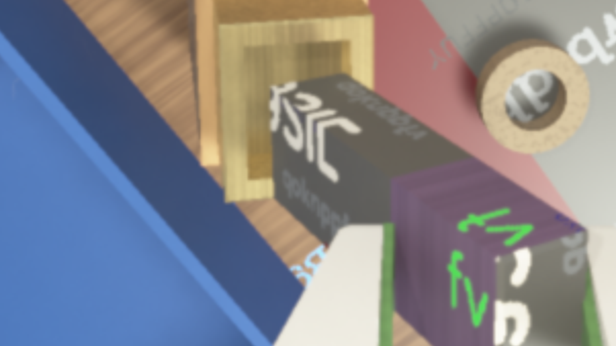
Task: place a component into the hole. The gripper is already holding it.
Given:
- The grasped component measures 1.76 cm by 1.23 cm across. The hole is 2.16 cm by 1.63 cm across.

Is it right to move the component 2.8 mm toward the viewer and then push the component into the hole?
Not yet. Swing the component's tail end 18° to the left and 5° toward the viewer, pivoting on its tip. Then make that move, and guide it straight in.
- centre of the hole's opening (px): [299, 110]
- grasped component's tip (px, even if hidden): [307, 133]
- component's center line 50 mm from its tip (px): [493, 278]
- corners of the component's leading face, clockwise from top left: [272, 89], [339, 75], [340, 175], [275, 191]
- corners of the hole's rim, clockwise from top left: [243, 46], [351, 39], [352, 171], [247, 180]
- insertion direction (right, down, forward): [-0.21, -0.21, 0.95]
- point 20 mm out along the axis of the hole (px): [316, 163]
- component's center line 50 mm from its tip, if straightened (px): [363, 304]
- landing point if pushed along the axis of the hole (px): [305, 126]
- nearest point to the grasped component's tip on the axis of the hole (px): [301, 117]
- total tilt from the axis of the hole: 18°
